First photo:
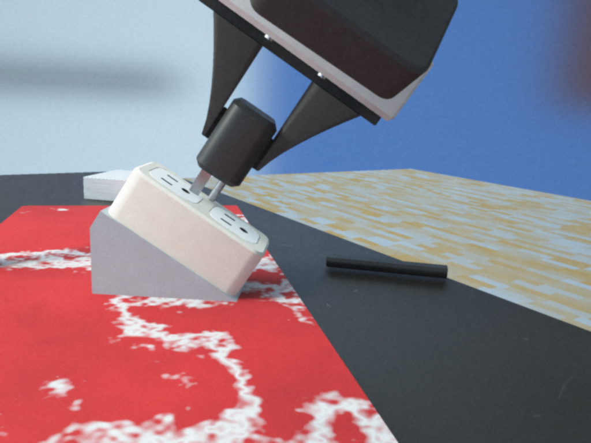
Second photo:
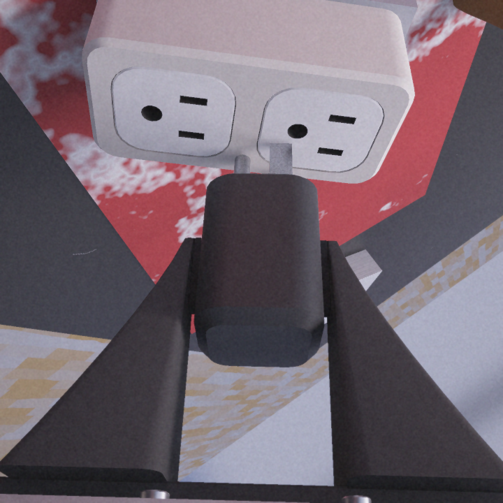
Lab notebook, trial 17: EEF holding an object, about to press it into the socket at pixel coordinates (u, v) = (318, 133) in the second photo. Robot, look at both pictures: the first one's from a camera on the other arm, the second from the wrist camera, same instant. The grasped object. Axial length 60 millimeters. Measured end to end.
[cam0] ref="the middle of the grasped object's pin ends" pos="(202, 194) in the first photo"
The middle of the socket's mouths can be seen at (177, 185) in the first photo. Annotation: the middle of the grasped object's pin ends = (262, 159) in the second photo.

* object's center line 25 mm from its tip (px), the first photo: (224, 160)
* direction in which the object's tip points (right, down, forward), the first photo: [-0.57, 0.79, 0.22]
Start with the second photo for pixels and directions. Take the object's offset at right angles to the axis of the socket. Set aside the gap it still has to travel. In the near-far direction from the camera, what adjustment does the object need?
Move it nearer the camera.
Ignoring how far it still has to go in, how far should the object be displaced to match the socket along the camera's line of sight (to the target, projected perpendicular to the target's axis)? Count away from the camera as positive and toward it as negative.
-9 mm
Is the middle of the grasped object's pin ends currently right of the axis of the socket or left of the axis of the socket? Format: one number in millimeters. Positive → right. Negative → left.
-16
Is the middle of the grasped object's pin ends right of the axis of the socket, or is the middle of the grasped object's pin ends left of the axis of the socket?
left
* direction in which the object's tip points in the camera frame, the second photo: [0.03, -0.83, 0.56]
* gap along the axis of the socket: 0 mm
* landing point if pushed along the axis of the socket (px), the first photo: (201, 195)
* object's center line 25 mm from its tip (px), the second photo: (261, 227)
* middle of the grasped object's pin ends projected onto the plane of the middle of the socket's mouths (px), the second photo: (262, 158)
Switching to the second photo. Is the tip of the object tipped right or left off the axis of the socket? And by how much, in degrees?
left, 0.1°
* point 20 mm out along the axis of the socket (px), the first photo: (195, 156)
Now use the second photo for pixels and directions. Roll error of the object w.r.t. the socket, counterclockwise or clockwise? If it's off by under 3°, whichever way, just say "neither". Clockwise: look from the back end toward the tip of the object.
counterclockwise
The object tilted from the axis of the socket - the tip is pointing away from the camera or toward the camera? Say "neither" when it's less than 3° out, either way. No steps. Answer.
neither
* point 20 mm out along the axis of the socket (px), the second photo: (321, 189)
